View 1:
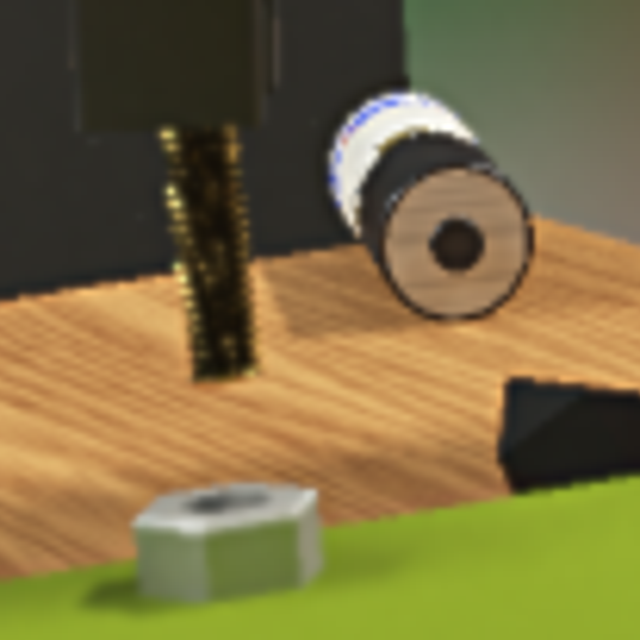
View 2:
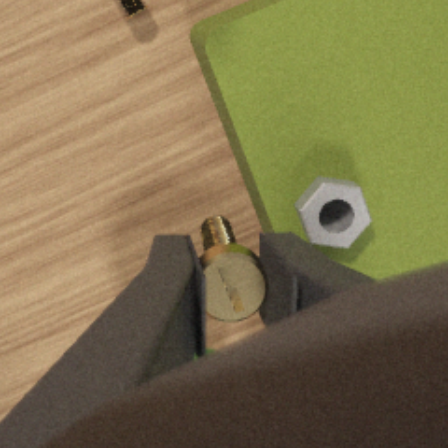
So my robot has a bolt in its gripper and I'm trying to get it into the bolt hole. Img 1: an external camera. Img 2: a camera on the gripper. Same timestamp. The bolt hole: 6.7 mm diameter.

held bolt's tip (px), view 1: (227, 378)
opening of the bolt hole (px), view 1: (224, 502)
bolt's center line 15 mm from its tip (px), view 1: (204, 176)
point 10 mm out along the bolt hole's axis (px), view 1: (213, 363)
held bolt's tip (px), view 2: (215, 230)
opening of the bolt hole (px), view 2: (336, 216)
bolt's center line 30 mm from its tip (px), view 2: (231, 288)
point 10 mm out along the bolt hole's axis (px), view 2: (349, 230)
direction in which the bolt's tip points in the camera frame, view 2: [0.04, -0.27, 0.96]
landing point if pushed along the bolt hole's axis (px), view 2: (213, 223)
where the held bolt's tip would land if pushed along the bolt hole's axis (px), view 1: (232, 437)

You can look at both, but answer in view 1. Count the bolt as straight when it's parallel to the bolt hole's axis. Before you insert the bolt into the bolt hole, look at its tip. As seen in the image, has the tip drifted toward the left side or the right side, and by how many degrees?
The right side, 2 degrees

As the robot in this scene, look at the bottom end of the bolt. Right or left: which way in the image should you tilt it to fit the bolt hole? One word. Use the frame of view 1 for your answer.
left

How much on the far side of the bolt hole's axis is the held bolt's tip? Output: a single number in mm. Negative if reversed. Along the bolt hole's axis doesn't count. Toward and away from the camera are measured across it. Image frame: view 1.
23.2

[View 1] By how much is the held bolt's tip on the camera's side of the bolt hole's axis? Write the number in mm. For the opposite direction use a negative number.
-23.2

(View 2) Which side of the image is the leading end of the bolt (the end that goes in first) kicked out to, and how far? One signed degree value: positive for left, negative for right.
-2°
